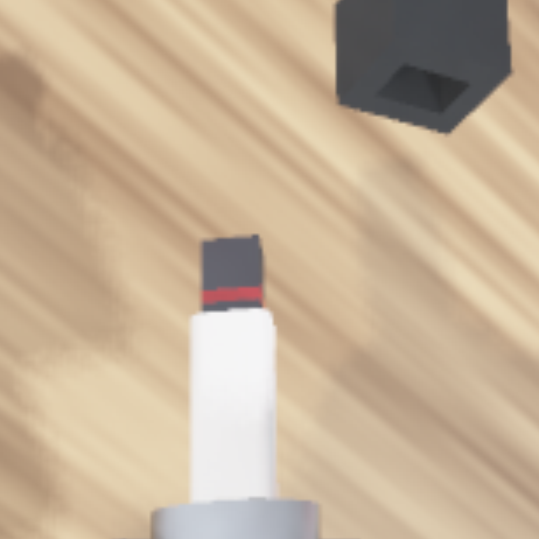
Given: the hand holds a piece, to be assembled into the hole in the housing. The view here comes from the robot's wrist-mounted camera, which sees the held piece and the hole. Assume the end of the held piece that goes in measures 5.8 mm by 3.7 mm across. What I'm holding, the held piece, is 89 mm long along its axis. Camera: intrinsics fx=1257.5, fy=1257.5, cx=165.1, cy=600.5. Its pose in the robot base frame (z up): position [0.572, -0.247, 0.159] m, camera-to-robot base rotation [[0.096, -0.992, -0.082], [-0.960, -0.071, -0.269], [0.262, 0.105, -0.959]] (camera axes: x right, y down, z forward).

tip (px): (232, 246)
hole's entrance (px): (423, 89)
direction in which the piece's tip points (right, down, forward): [0.01, -0.97, 0.23]
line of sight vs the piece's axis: 61°
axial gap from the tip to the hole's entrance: 0.02 cm
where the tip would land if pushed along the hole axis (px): (232, 244)
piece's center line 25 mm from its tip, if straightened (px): (234, 484)

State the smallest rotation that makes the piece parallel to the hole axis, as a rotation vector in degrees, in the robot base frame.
[0, 1, 0]

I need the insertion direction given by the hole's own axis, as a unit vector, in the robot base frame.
[0.94, 0.00, -0.33]

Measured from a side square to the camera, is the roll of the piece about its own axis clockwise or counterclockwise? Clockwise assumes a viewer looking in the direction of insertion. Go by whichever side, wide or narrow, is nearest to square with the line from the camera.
counterclockwise

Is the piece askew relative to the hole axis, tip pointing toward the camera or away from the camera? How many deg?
toward, 1°

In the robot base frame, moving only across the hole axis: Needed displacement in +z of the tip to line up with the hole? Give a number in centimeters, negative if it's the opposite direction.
+2.58

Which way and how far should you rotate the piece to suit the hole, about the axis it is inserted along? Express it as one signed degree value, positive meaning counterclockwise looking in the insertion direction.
-33°

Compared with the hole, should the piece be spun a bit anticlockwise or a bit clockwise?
clockwise

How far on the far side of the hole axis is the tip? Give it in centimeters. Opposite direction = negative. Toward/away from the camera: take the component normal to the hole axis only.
+2.22

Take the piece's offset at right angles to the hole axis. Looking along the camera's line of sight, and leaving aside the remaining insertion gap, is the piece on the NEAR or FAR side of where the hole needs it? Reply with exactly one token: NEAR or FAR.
FAR

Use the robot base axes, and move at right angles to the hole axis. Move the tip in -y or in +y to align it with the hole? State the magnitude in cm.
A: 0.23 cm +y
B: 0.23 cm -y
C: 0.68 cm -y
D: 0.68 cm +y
C

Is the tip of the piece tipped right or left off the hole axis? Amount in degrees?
0°
